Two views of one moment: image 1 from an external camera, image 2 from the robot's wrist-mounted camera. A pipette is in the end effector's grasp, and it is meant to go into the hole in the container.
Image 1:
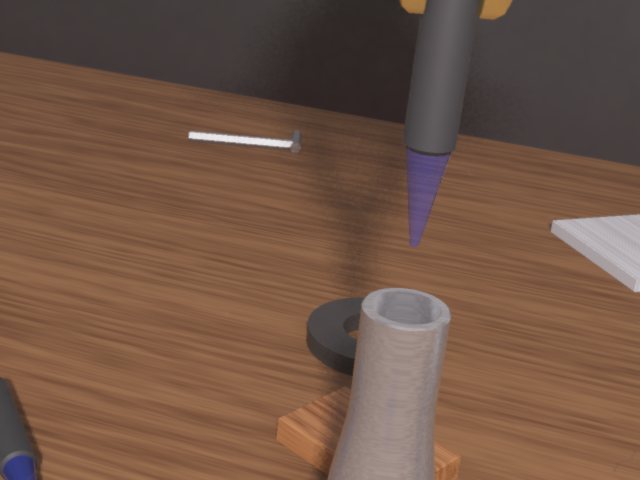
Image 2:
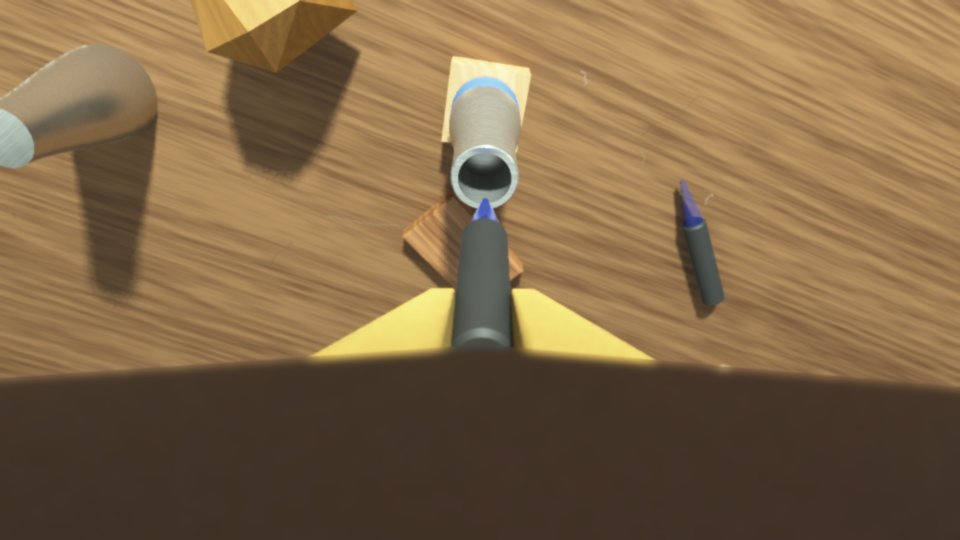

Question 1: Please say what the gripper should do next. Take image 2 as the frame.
It's lined up and straight, so push it straight in.
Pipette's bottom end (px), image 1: [413, 245]
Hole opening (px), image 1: [406, 307]
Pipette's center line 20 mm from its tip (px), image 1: [428, 149]
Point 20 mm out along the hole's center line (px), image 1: [419, 216]
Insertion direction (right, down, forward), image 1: [-0.09, 0.91, 0.40]
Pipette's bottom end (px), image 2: [485, 201]
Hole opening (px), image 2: [484, 178]
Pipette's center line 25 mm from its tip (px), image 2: [484, 247]
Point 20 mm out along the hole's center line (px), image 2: [484, 209]
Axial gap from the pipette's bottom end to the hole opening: 13.5 mm
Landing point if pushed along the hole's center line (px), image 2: [485, 181]
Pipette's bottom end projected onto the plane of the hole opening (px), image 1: [405, 305]
